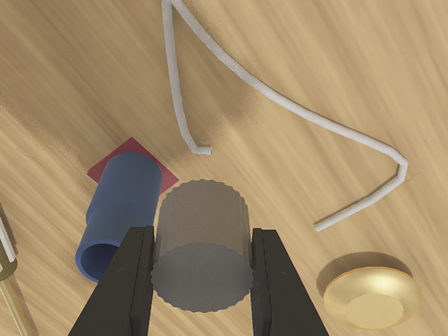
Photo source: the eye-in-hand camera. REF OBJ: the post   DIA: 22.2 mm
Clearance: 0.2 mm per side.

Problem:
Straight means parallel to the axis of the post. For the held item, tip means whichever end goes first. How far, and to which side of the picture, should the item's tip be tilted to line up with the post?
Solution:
2° to the right
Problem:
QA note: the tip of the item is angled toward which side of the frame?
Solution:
Left
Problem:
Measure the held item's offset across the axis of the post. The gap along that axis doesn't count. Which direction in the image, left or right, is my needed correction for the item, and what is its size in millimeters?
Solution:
Left, 28.0 mm
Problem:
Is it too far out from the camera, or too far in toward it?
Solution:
Too far in toward the camera, 33.0 mm.
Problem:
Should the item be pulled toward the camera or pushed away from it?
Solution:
pushed
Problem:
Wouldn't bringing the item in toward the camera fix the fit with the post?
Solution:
No
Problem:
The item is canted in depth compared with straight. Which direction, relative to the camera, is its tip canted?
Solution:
Toward the camera
